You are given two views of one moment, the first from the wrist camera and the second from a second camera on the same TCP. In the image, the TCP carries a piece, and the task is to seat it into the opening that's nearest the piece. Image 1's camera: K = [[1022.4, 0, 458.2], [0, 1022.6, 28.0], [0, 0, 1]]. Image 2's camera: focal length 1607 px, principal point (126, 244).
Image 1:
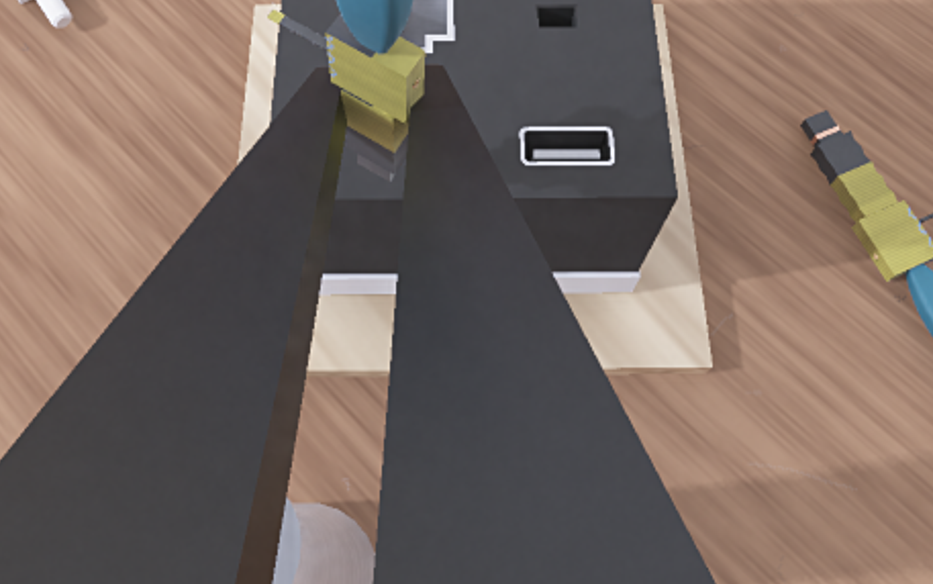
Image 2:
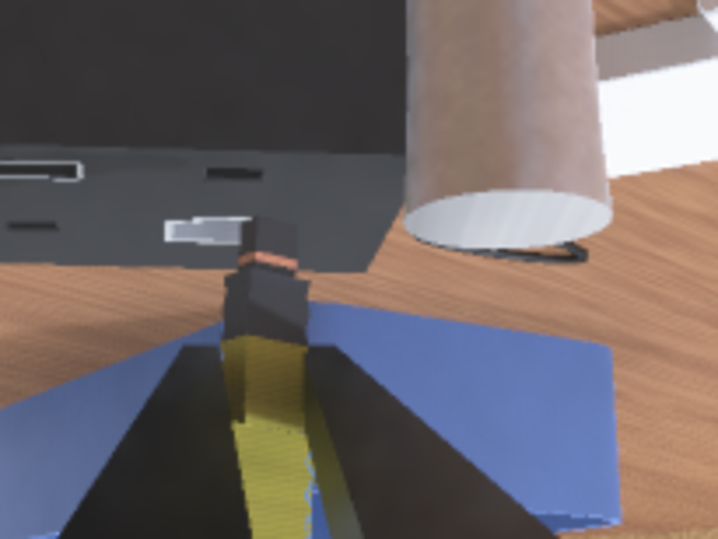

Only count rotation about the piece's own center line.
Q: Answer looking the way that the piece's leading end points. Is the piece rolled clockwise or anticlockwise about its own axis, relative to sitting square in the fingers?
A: clockwise

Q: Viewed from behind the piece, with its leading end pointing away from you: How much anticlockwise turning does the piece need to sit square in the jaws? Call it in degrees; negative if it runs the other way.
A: 31
